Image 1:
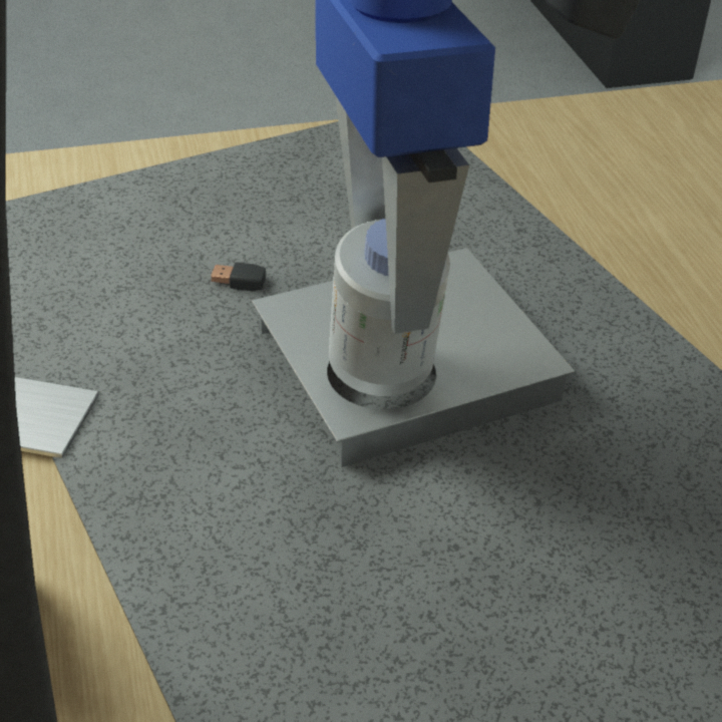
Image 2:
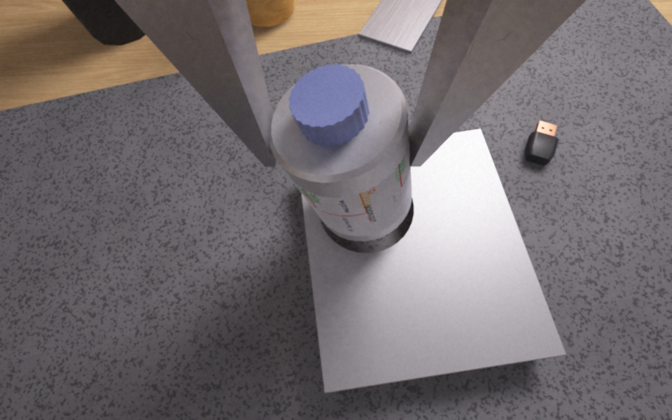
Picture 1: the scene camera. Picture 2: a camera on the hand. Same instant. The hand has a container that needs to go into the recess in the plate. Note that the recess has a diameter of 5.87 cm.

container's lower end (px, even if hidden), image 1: (381, 357)
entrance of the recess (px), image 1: (381, 372)
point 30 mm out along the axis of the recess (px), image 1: (383, 328)
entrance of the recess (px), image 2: (365, 206)
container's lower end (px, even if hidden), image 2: (363, 197)
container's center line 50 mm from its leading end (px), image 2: (346, 150)
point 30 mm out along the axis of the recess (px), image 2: (366, 184)
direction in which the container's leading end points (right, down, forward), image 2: [0.23, 0.38, 0.90]
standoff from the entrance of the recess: 12 mm
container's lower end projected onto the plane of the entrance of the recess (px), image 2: (363, 205)
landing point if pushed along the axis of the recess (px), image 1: (380, 374)
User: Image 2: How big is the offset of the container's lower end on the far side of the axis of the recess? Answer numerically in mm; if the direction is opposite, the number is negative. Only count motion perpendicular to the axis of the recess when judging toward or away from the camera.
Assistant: 1
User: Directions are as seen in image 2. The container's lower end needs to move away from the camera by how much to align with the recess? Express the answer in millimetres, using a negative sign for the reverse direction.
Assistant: -1
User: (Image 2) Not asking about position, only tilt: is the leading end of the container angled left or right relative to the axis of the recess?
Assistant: right
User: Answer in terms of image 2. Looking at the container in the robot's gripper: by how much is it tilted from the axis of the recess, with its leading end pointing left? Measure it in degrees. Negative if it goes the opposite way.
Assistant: -10
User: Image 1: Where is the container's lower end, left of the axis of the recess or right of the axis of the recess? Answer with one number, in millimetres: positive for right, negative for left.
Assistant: -1
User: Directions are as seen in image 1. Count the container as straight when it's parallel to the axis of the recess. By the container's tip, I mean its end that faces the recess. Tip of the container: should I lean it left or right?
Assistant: Right.
